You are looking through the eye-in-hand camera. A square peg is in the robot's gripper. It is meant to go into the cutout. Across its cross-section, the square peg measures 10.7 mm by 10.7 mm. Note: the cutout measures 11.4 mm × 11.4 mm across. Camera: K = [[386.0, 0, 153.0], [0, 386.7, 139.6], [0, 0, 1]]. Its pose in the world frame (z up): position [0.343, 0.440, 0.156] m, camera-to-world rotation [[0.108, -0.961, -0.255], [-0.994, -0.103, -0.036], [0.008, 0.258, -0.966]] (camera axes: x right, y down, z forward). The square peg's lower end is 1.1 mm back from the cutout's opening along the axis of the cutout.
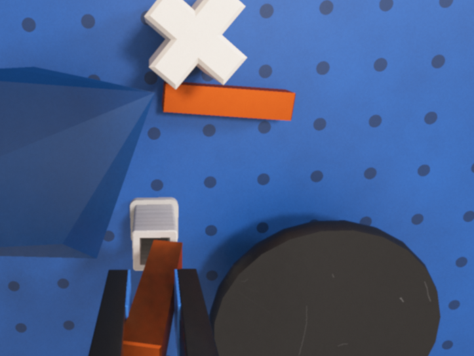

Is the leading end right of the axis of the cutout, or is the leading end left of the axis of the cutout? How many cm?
0.49 cm right
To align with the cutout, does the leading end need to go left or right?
left
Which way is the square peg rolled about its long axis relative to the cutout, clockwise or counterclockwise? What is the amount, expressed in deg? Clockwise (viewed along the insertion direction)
0.2° clockwise
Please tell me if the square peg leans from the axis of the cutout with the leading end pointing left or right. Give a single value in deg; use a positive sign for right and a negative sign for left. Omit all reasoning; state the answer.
10.6
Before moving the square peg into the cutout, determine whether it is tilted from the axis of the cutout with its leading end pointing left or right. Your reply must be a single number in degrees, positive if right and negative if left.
10.6
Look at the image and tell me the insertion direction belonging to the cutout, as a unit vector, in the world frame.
[0.00, 0.00, -1.00]
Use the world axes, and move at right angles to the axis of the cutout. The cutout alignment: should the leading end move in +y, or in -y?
+y
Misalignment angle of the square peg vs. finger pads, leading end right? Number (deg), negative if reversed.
10.6
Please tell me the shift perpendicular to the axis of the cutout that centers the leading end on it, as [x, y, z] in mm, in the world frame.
[-0.4, 4.9, 0.0]
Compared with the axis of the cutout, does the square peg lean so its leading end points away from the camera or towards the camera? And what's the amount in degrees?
0.3° towards
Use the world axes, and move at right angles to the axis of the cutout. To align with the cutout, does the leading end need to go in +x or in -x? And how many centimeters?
0.04 cm -x
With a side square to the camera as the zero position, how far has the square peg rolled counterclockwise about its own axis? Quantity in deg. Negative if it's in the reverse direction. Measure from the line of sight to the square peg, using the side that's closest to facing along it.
12.5
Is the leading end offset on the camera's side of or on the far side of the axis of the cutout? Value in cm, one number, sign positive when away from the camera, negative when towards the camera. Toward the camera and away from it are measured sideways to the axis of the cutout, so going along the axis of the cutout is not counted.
0.04
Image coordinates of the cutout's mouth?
(154, 251)
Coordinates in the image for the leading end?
(168, 253)
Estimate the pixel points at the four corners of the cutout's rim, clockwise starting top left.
(139, 237), (170, 237), (170, 264), (140, 264)
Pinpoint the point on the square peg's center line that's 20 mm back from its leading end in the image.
(159, 286)
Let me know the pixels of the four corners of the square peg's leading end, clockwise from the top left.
(155, 240), (181, 242), (180, 265), (155, 263)
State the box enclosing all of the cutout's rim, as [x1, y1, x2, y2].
[139, 237, 170, 264]
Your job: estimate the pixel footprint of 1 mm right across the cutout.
2.7
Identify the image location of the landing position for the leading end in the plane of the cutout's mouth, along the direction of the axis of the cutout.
(168, 251)
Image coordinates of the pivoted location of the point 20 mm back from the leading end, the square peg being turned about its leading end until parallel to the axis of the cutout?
(170, 286)
